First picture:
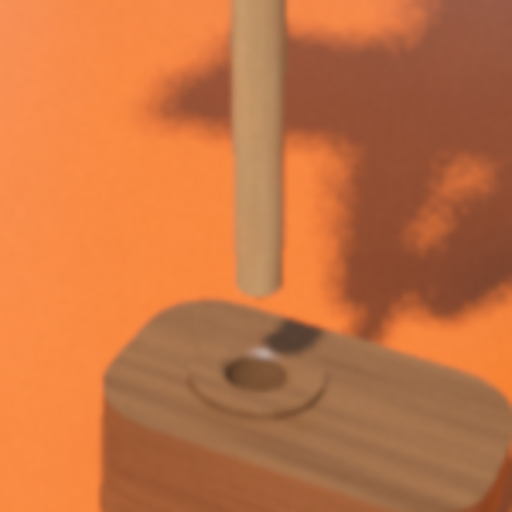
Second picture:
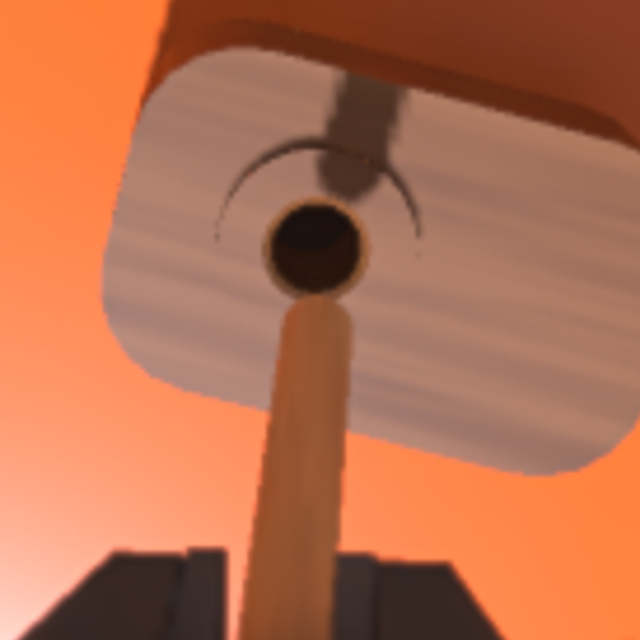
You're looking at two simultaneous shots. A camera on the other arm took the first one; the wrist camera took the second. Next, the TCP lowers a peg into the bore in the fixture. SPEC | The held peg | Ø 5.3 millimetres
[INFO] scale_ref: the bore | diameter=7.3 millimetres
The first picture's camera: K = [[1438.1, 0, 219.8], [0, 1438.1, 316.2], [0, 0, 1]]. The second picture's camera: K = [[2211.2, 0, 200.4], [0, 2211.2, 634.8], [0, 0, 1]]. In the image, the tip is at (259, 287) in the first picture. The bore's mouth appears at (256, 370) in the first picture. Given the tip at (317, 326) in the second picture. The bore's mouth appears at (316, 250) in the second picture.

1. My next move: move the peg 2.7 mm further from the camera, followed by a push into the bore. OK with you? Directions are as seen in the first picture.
Not yet. Tilt the peg's back end 4.5° to the right and 4.7° further from the camera, pivoting on its tip. Then make that move, and push it straight in.
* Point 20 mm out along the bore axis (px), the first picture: (271, 220)
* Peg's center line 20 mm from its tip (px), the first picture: (258, 128)
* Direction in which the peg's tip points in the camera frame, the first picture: [0.02, 0.78, 0.62]
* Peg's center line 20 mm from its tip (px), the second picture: (306, 429)
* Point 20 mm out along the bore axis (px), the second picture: (326, 313)
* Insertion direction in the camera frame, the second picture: [0.01, -0.38, 0.92]
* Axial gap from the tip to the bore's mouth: 13.1 mm
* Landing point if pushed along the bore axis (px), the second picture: (311, 284)
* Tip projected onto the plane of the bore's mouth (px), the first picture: (250, 383)
